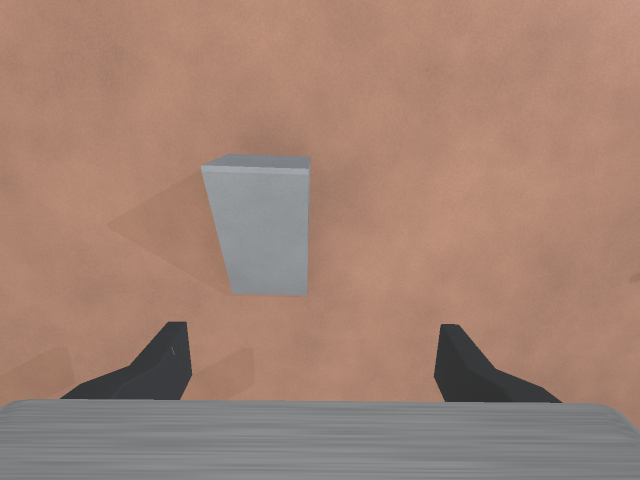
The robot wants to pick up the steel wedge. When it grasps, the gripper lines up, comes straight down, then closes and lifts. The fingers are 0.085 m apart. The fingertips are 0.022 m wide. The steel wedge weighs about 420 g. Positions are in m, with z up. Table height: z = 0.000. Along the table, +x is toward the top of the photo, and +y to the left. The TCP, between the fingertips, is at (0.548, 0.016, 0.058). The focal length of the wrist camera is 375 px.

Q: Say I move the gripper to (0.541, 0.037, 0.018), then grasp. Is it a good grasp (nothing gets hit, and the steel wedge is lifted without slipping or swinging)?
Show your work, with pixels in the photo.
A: Open fingertips: (173, 309) and (362, 311)
Their height above the table: 0.018 m
Way in: clear.
Between the pads: nothing. They close 0.009 m short of it.
Answer: No.
